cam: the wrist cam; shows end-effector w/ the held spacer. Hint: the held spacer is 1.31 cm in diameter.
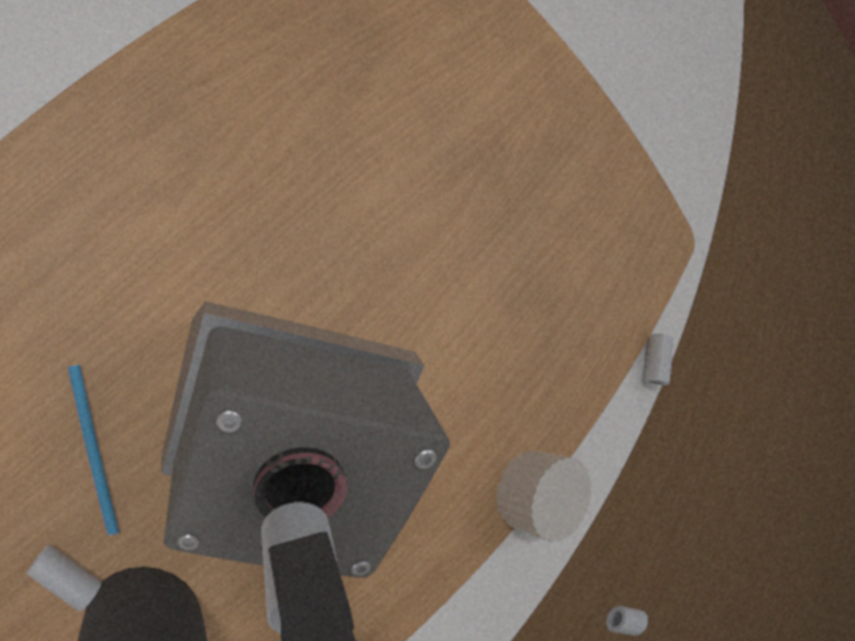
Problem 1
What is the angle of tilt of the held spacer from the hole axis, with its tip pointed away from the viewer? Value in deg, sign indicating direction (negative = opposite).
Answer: 3
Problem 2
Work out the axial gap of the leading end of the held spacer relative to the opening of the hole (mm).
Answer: 9 mm
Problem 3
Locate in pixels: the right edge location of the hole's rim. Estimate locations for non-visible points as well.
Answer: (336, 487)
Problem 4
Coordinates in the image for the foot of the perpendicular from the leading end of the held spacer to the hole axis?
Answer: (306, 526)
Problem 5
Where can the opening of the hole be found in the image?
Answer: (300, 494)
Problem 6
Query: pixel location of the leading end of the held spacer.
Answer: (295, 528)
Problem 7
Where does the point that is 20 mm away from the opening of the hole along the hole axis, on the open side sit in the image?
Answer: (312, 566)
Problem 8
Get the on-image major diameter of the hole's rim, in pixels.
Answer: 72 px
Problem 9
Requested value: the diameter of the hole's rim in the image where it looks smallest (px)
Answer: 52 px
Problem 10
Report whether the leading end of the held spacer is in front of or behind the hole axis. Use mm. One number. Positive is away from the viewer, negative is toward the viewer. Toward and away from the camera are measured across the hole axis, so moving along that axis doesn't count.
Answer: 0
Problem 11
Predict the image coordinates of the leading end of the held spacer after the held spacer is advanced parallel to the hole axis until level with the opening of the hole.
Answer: (290, 496)
